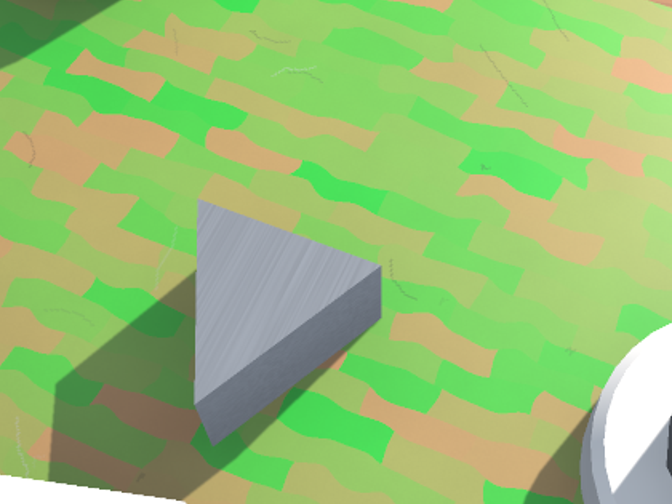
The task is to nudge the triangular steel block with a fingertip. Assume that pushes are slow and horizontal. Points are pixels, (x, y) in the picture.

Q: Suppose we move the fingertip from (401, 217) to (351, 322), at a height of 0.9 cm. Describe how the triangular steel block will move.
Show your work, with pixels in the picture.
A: In the picture, it goes mostly down.
The center of mass is at (264, 312). Projected to the push's height, it's at (266, 322).
The push's line passes right of the center of mass.
Pushing down, right of the center of mass, turns it clockwise.
Answer: It slides, and turns clockwise by about 40° (seen from above).
